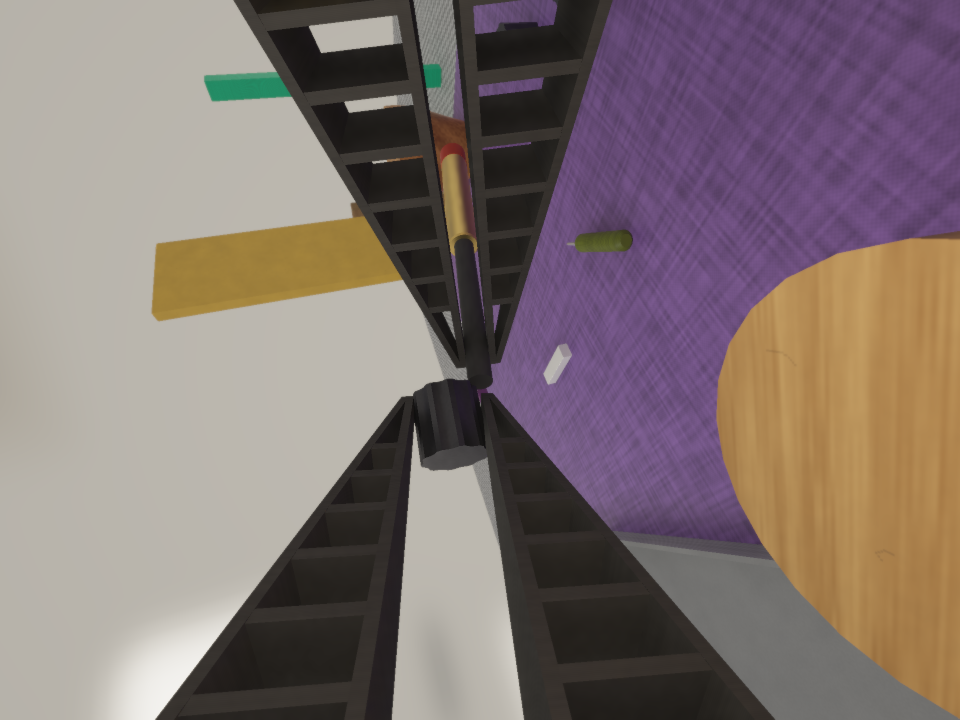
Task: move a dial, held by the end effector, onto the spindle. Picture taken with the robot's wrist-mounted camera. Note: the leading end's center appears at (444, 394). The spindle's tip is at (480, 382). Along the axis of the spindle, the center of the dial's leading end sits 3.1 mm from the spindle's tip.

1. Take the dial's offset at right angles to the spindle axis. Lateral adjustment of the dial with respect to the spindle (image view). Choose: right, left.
Right
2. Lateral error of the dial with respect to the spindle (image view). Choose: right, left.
Left
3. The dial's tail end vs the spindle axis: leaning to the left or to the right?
Right
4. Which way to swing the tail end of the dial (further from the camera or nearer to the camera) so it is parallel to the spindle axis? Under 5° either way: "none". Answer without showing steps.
Nearer
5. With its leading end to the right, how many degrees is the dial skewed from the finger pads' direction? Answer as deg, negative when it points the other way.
-7.8
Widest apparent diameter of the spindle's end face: 25 px
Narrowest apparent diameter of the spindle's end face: 15 px
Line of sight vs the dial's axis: 64.3°
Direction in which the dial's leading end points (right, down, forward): [-0.20, -0.85, 0.49]
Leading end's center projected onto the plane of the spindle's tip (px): (443, 386)
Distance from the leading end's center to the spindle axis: 11.4 mm
